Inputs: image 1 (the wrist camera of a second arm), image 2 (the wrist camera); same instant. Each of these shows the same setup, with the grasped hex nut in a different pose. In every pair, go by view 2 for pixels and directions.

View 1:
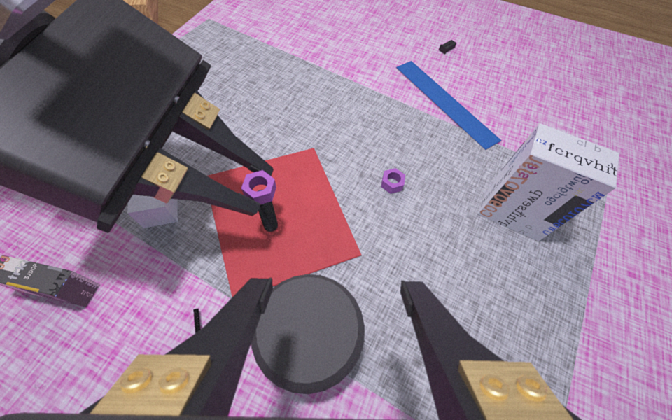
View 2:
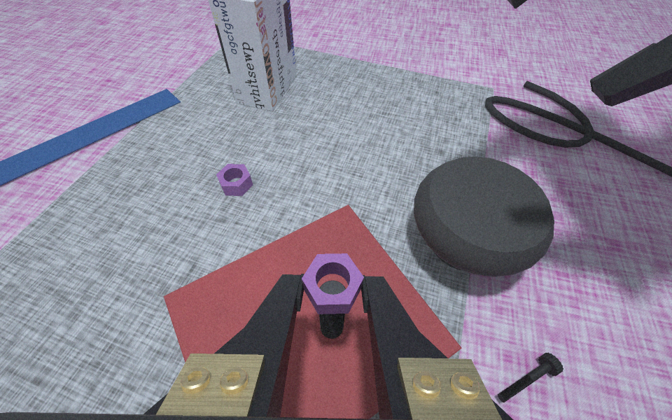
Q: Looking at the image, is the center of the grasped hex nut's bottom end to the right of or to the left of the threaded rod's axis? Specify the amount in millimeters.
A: 0.0 mm
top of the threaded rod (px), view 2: (332, 293)

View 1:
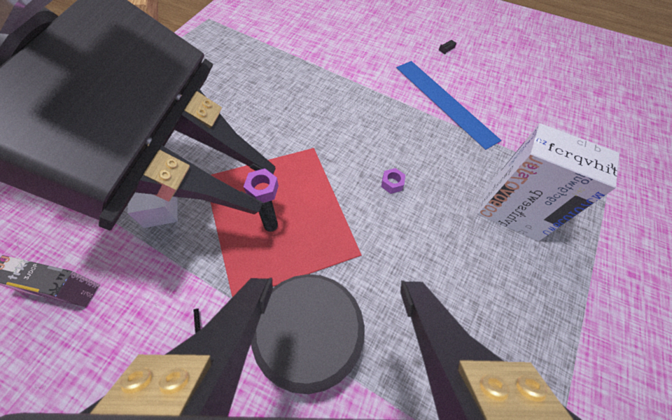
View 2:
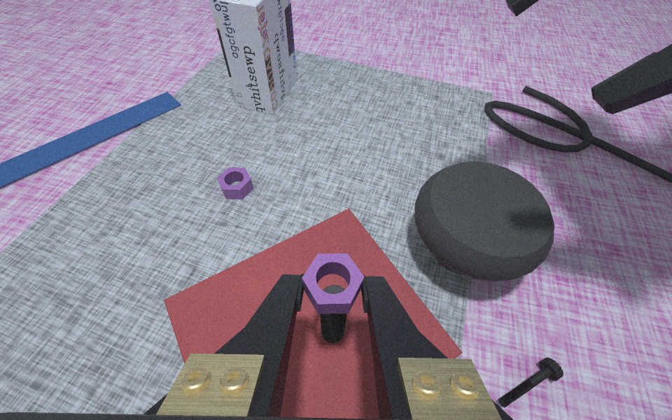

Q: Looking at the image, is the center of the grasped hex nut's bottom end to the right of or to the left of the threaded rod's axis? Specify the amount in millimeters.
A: left, 0.9 mm
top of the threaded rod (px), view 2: (334, 298)

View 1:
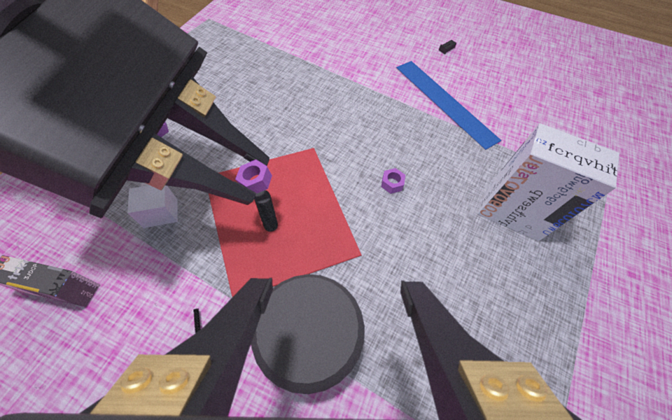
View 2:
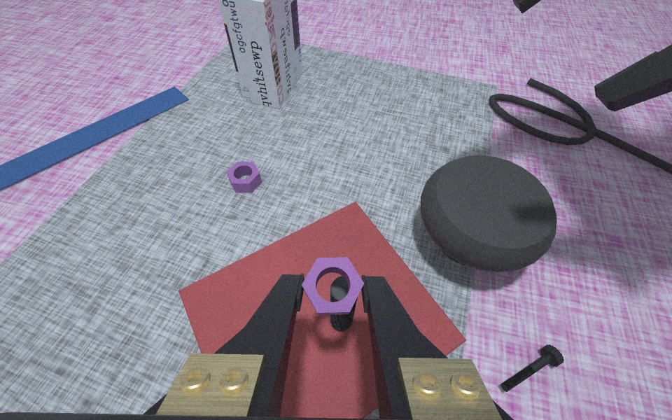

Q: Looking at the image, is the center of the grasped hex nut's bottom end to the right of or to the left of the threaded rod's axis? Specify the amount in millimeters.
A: left, 4.8 mm
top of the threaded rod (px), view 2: (344, 288)

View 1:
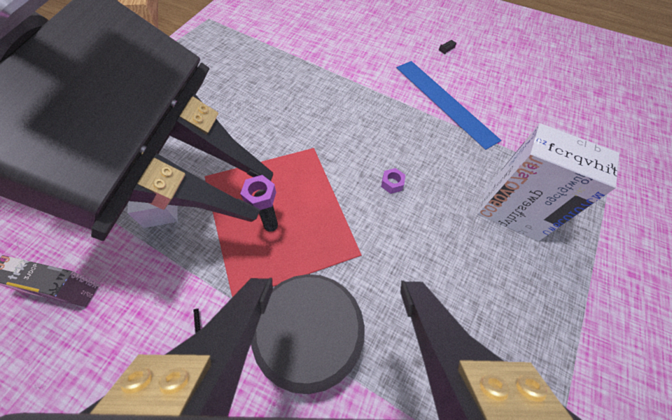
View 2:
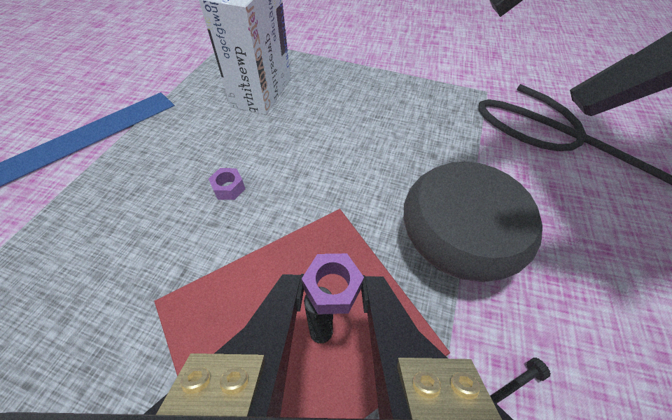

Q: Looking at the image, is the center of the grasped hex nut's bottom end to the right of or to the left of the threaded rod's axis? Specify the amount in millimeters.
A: right, 5.4 mm
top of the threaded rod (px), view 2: (318, 299)
